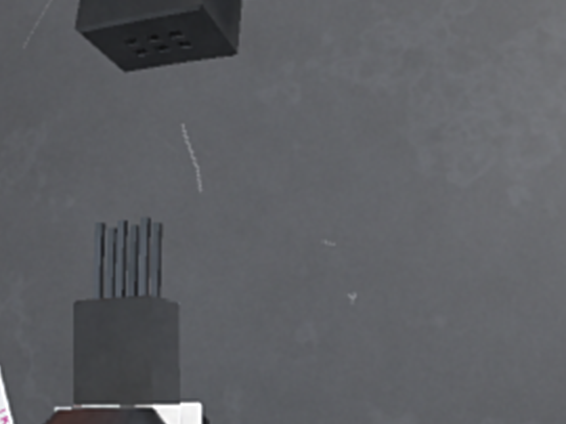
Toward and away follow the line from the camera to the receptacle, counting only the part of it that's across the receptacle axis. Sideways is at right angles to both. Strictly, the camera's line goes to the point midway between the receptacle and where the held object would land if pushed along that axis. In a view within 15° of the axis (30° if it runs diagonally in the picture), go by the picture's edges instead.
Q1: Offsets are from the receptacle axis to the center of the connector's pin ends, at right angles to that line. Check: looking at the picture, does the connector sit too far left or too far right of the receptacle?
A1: Too far left
